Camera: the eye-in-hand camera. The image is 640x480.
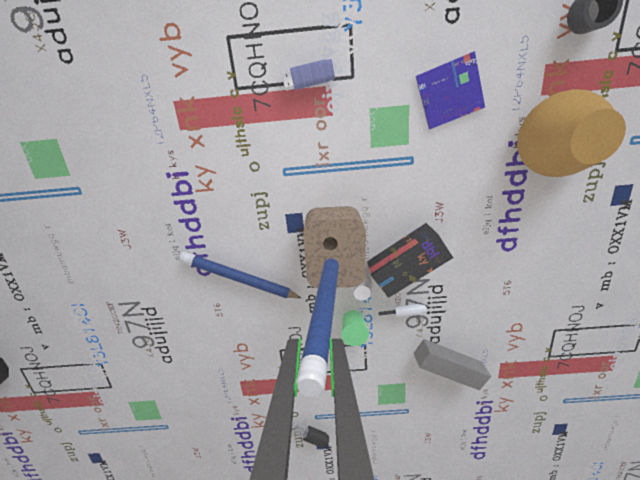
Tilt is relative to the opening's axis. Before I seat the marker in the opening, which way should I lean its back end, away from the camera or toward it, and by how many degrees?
Away from the camera, by 2 degrees.
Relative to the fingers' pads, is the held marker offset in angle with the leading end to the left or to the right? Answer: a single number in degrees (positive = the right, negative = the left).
6
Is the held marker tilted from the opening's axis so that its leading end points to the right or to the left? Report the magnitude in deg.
right, 6°
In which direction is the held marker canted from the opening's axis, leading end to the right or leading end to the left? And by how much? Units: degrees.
right, 6°
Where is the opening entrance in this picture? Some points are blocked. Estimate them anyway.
(330, 244)
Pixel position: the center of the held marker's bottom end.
(332, 257)
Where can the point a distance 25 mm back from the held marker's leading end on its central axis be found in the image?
(330, 271)
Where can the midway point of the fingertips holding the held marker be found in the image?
(315, 341)
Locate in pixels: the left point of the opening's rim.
(322, 244)
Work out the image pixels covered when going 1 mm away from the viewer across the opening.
1.1
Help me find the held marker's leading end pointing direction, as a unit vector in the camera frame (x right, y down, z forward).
[0.11, -0.34, 0.93]
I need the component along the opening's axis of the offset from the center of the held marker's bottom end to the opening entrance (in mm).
27.5 mm
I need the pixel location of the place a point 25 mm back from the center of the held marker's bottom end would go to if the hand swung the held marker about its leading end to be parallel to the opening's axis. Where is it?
(334, 272)
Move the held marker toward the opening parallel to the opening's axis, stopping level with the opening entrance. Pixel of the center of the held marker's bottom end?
(331, 244)
